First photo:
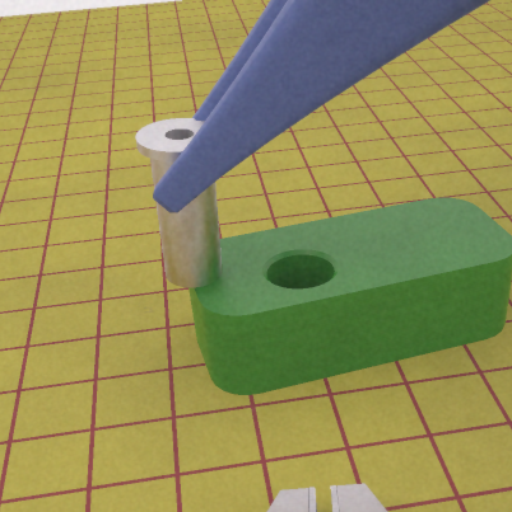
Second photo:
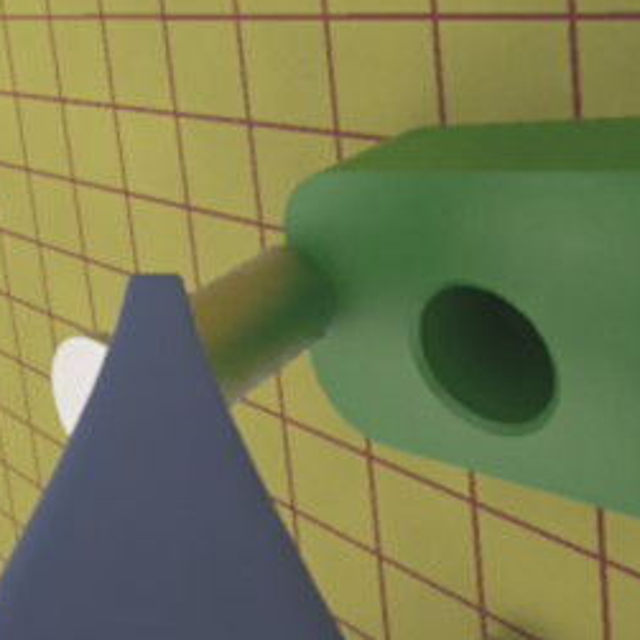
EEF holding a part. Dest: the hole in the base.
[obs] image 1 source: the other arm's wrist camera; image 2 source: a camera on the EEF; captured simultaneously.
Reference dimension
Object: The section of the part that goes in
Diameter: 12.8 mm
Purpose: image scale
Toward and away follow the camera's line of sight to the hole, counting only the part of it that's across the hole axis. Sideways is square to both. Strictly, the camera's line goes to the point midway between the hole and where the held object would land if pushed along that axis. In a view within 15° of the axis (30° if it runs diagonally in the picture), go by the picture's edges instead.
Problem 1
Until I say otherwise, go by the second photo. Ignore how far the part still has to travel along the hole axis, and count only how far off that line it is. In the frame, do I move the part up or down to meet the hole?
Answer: down
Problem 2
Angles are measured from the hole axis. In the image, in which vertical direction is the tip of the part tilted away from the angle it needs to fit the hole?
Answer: Up
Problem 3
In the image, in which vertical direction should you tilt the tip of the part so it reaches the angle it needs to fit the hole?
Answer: Down
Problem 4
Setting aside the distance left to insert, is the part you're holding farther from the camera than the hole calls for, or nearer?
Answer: Farther
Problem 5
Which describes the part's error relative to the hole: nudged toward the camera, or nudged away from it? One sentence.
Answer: It's nudged away from the camera.
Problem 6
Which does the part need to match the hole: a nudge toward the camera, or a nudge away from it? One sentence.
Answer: It needs a nudge toward the camera.
